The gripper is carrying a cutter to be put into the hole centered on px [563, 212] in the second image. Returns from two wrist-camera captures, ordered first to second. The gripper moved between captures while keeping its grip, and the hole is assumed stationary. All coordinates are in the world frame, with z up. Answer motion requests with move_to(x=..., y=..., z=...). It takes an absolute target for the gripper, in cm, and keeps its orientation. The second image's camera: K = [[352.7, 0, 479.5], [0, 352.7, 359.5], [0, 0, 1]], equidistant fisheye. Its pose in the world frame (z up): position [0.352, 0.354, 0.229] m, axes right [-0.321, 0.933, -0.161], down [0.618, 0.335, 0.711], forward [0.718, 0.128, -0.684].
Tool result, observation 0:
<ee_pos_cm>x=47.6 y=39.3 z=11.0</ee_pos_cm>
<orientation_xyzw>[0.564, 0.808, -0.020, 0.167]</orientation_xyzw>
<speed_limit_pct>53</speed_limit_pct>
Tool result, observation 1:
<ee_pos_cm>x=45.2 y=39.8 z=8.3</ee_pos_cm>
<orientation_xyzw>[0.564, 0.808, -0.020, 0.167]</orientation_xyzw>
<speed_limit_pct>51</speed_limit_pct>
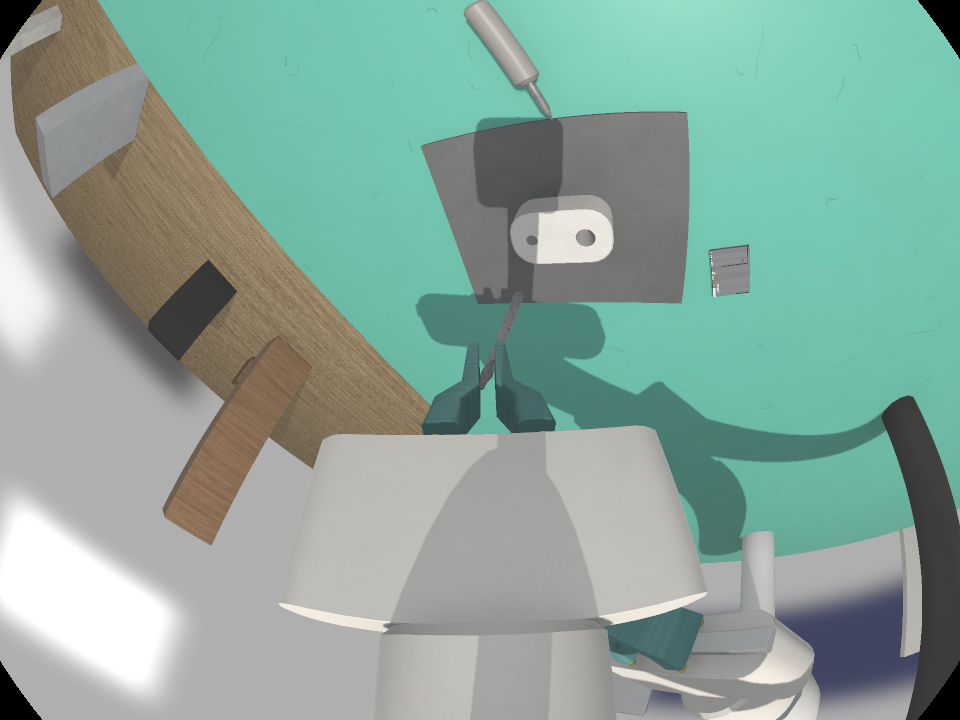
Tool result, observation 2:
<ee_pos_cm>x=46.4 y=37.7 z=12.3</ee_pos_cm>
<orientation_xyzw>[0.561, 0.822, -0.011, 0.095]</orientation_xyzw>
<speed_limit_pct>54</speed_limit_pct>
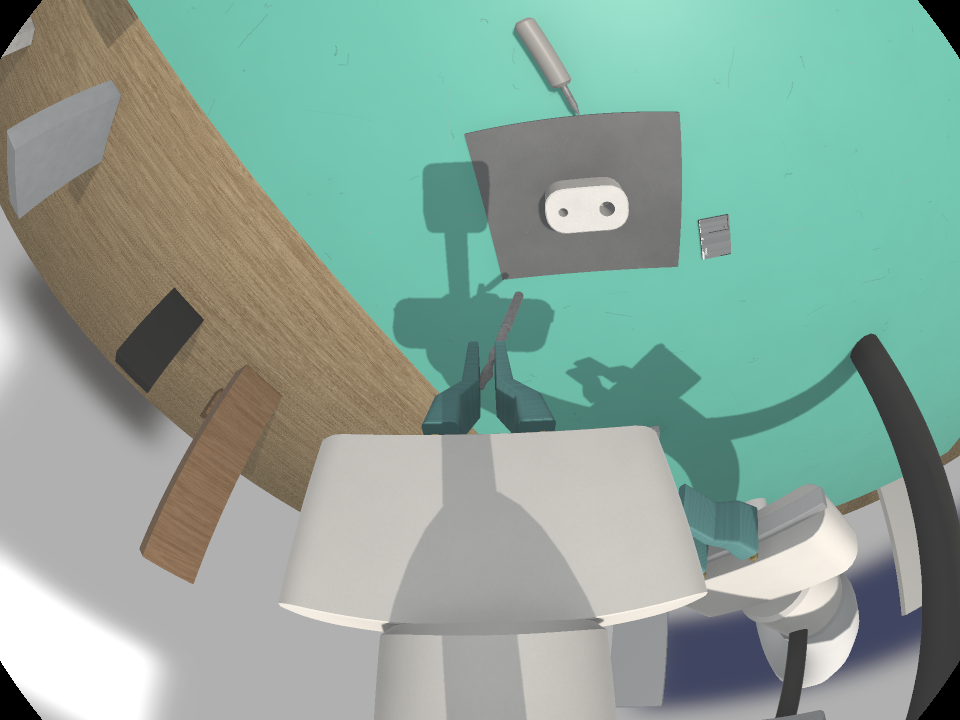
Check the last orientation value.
[0.561, 0.822, -0.011, 0.095]
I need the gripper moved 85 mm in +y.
move_to(x=46.4, y=46.2, z=12.3)
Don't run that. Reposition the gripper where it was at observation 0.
move_to(x=47.6, y=39.3, z=11.0)
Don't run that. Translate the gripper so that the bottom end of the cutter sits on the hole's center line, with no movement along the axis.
move_to(x=42.3, y=38.6, z=12.3)
